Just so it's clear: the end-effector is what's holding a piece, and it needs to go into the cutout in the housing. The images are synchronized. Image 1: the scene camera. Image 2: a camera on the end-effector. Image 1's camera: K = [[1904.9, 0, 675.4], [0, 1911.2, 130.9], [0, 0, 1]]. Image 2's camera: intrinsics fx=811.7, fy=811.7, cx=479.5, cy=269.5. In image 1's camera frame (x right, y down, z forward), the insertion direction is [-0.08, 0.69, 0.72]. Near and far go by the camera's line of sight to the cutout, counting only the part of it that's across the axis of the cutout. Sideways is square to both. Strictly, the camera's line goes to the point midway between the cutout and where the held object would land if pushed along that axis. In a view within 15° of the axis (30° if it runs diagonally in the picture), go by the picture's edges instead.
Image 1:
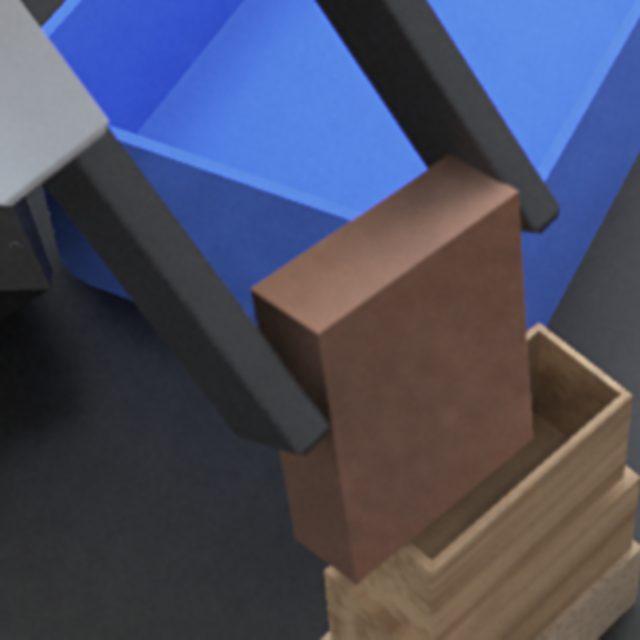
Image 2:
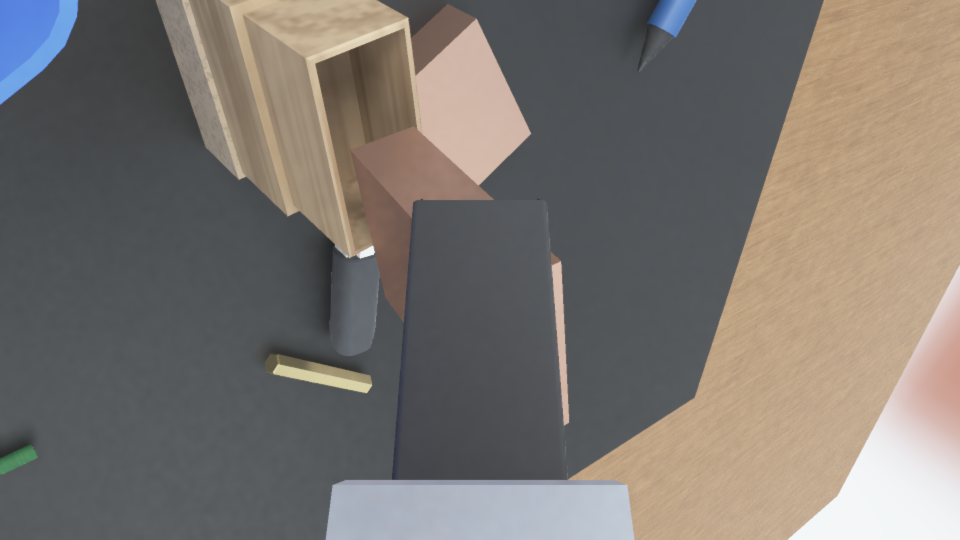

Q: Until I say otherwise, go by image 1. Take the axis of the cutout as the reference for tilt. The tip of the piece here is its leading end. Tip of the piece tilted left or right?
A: Right
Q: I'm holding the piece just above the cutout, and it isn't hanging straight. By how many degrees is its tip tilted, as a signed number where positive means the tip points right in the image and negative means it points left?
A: 3.7°
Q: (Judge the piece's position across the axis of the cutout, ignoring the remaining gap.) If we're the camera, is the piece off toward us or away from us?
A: toward us
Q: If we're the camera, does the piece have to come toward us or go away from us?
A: away from us
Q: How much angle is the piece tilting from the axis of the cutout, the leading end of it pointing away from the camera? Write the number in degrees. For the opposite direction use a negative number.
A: -8.7
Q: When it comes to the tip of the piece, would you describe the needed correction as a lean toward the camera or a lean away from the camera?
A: Away
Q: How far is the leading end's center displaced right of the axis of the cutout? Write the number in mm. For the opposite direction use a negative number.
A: -10.7
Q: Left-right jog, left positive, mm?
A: -10.7 mm
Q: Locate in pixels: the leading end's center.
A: (417, 487)
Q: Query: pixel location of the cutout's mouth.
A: (488, 439)
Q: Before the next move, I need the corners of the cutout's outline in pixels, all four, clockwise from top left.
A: (347, 487), (538, 330), (621, 394), (431, 561)
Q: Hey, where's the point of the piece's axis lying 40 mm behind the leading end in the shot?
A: (394, 289)
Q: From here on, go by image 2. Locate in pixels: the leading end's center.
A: (398, 217)
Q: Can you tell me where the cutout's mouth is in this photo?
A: (378, 146)
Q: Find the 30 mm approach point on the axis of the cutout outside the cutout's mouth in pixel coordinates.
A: (476, 220)
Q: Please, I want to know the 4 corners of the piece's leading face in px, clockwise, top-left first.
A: (350, 149), (413, 126), (440, 274), (385, 298)
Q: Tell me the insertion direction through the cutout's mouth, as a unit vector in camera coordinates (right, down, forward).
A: [-0.62, -0.50, 0.60]
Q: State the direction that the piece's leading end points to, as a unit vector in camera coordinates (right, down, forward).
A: [-0.49, -0.52, 0.70]
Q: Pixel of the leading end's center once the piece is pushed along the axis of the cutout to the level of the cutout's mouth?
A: (389, 209)
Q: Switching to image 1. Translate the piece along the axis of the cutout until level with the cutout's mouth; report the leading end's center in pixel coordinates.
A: (417, 499)
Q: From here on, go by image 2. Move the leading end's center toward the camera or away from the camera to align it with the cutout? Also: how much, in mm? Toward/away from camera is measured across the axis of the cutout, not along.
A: Toward, 12.6 mm
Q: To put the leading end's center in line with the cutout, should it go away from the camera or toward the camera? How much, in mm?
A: Toward, 12.6 mm
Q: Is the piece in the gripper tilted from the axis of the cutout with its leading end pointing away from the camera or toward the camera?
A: Away
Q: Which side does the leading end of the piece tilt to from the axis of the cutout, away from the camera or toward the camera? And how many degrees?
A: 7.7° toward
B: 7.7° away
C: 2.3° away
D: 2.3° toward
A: B
